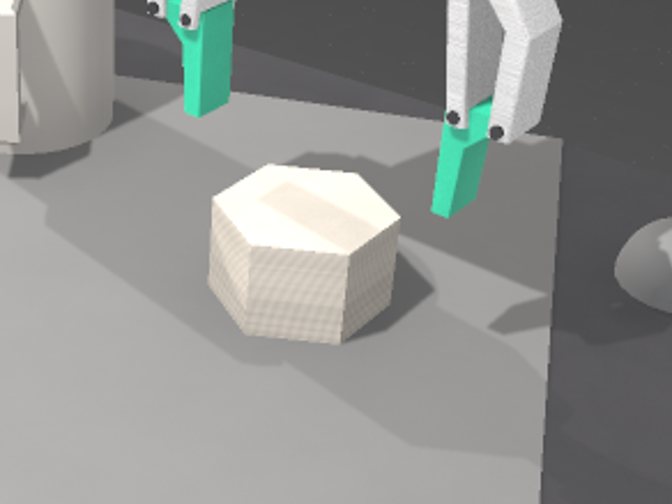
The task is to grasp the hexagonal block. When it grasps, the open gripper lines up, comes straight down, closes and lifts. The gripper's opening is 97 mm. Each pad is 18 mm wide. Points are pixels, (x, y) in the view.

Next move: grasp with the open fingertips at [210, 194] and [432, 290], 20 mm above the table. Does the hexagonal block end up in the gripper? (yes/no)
yes
